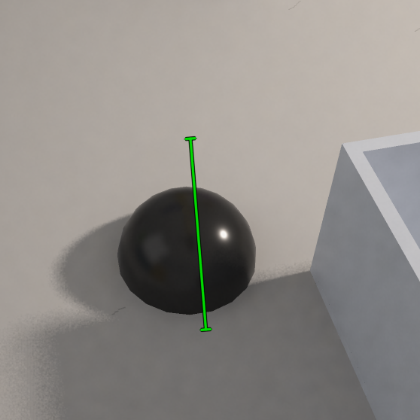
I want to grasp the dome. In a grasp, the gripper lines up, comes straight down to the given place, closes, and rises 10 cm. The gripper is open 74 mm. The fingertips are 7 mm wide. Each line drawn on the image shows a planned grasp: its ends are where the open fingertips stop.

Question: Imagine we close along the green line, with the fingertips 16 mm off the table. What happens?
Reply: It slips out of the fingers as they lift.
